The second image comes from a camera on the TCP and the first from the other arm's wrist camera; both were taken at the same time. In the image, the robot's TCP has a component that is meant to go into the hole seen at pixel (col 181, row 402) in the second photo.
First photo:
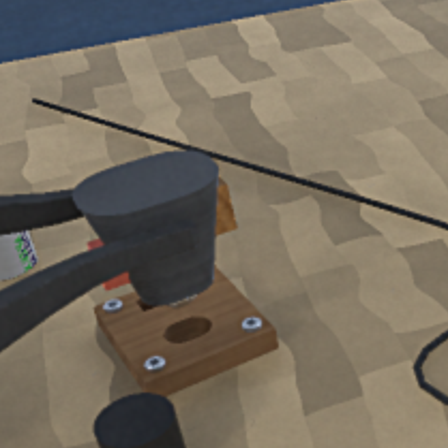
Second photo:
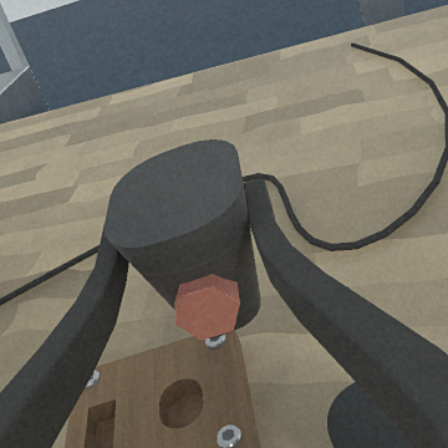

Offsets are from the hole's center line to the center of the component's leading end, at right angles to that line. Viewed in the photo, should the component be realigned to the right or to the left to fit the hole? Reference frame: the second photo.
Left
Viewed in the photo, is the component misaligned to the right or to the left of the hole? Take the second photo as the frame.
Right
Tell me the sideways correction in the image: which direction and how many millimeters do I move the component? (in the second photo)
Left, 20 mm
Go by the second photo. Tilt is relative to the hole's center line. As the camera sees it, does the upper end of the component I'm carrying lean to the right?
No
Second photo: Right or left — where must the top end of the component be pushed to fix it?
It must be pushed to the right.
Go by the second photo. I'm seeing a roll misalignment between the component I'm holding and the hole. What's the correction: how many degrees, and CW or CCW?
3° CCW
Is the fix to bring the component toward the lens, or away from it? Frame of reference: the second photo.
Away from the lens, 10 mm.
